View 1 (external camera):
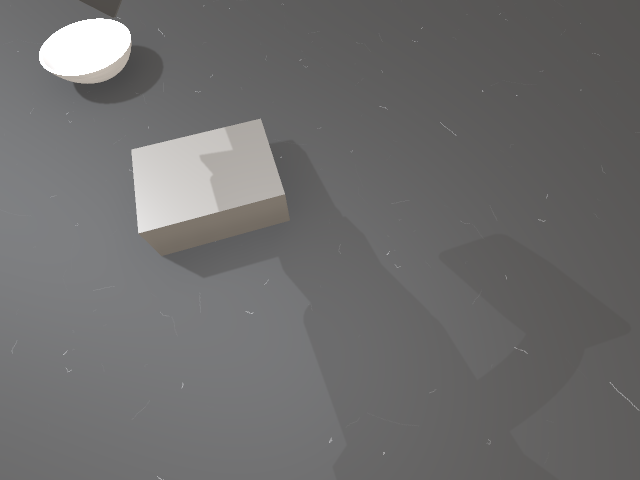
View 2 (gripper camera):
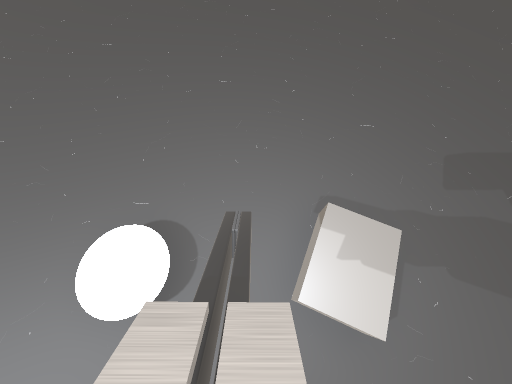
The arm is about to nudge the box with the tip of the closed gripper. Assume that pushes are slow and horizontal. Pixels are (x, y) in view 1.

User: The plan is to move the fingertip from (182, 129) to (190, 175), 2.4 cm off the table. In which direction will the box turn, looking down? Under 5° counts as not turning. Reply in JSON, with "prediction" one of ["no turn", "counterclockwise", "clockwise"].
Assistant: {"prediction": "counterclockwise"}
